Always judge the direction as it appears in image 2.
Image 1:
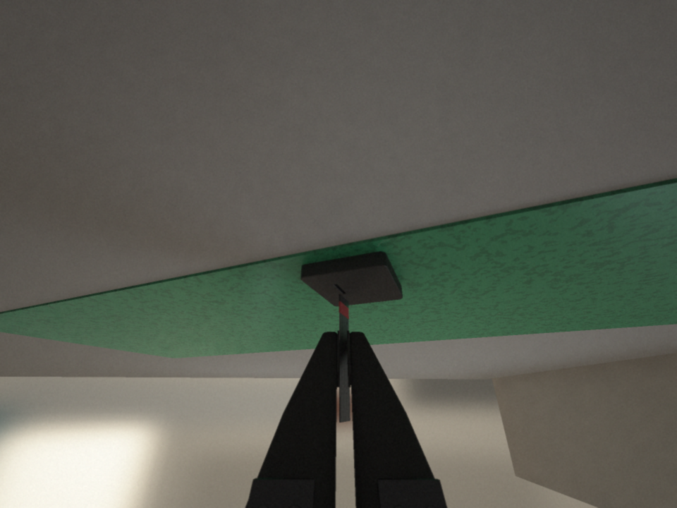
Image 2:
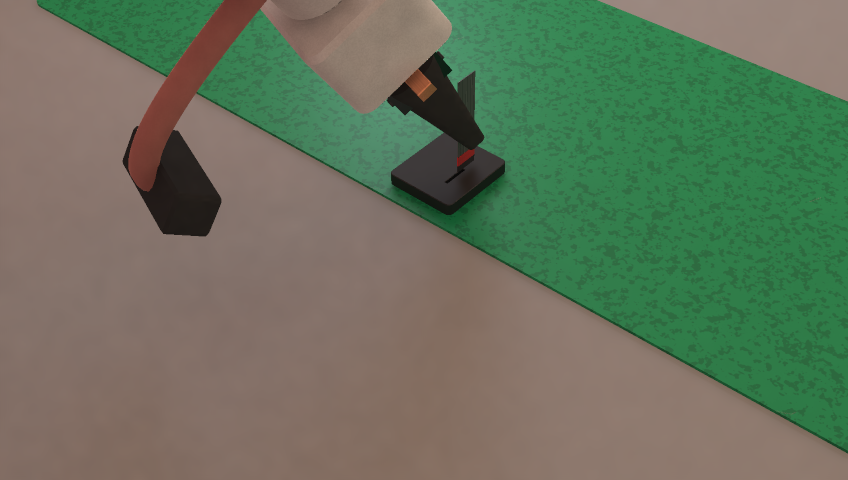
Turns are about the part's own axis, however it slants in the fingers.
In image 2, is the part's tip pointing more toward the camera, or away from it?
away
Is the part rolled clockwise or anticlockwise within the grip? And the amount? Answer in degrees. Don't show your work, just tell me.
anticlockwise, 21°
